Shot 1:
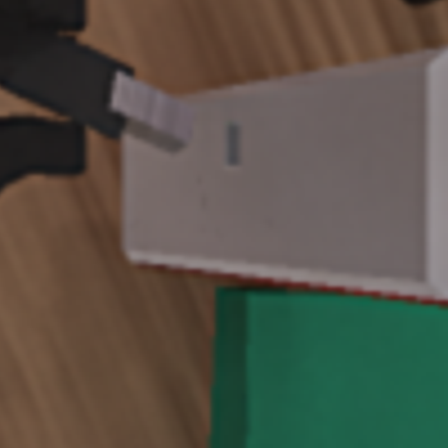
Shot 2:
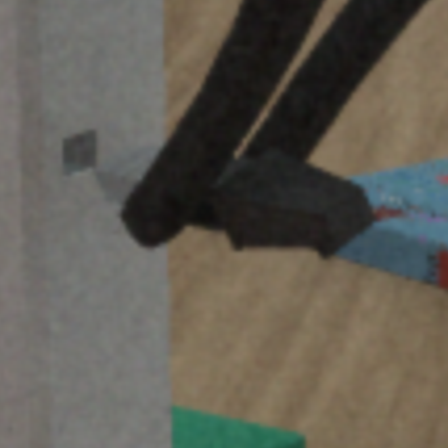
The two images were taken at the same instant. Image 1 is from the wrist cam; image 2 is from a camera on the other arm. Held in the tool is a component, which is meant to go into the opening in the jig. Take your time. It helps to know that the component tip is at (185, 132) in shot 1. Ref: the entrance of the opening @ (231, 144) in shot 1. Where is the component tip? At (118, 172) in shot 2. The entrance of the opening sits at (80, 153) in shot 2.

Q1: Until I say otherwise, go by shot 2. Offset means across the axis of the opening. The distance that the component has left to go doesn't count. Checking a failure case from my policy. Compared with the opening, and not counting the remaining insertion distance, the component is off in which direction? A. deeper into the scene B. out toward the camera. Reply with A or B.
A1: B

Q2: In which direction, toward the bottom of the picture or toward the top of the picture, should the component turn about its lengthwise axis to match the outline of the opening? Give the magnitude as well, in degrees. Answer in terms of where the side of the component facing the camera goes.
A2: 23° up

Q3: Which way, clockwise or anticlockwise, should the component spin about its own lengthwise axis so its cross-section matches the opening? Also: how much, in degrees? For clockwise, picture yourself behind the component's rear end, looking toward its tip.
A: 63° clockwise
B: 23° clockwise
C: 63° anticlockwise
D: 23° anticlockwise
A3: B

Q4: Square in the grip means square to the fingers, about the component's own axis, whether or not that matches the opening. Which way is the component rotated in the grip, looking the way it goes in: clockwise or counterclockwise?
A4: counterclockwise

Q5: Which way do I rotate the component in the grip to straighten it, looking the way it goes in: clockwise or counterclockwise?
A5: clockwise

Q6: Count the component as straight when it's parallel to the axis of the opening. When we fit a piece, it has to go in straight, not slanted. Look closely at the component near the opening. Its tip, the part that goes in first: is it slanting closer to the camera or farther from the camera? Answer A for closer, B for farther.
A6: B

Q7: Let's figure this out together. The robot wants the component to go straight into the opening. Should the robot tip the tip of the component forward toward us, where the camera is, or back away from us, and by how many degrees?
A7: Forward toward us, 22 degrees.
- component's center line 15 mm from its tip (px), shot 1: (89, 87)
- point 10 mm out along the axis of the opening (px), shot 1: (163, 142)
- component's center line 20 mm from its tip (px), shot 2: (219, 192)
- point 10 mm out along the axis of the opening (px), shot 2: (152, 163)
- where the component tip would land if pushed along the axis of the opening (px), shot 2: (72, 165)
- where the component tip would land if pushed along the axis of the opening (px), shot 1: (228, 133)

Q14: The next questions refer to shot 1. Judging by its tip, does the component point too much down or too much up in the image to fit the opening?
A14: down

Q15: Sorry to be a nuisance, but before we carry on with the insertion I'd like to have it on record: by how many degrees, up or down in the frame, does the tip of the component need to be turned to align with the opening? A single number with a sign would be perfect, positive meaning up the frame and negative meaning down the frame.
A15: +22°
